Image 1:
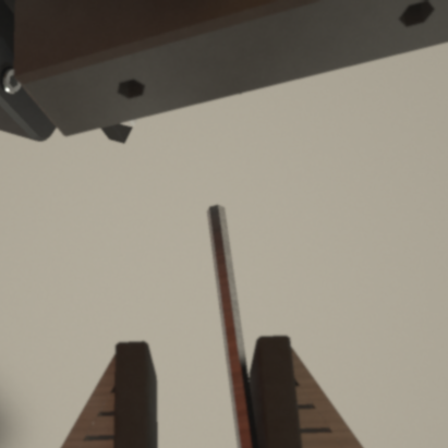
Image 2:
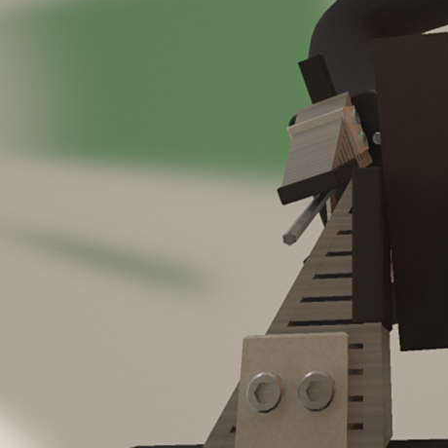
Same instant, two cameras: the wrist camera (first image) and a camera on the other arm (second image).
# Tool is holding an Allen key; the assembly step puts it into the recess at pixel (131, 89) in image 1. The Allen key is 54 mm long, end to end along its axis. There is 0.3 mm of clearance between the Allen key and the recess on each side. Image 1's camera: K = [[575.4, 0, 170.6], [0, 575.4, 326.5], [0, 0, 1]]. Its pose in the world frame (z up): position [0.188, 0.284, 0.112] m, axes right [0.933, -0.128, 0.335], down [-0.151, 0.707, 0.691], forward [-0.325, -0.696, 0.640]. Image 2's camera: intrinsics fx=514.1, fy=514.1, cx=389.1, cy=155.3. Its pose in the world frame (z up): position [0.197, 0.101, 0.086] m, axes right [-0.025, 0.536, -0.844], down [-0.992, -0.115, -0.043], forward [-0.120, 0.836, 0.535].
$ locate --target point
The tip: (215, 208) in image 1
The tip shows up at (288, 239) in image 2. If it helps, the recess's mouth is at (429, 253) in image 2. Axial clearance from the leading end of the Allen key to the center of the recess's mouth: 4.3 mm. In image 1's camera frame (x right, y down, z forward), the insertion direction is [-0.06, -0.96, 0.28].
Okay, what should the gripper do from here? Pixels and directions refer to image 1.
Swing the Allen key's tail end 2.1° left and 3.2° away from the camera, pivoting on its tip. Shift the Allen key 12.6 mm left and 31.0 mm toward the camera. Then guide it straight in.
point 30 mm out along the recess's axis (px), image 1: (140, 281)
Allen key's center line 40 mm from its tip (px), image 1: (243, 411)
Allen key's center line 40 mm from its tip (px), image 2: (322, 197)
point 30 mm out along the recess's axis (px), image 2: (425, 221)
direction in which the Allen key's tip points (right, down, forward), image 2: [-0.07, 0.17, -0.98]
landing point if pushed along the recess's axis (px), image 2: (284, 244)
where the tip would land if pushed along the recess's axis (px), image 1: (213, 189)
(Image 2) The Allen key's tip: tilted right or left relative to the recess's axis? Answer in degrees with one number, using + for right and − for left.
-1.3
